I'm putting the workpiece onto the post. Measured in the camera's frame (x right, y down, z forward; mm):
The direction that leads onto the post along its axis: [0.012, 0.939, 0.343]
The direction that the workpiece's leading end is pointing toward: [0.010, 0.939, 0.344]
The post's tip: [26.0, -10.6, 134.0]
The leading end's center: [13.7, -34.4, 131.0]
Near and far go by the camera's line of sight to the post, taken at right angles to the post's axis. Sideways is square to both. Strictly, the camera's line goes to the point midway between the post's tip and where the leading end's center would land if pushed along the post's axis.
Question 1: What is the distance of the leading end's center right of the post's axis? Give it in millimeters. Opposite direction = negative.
-13
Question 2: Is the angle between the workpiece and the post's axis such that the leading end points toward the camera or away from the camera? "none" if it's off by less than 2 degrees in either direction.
none
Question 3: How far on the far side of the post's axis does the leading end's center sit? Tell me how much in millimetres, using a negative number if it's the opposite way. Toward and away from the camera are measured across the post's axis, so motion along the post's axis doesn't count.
+3
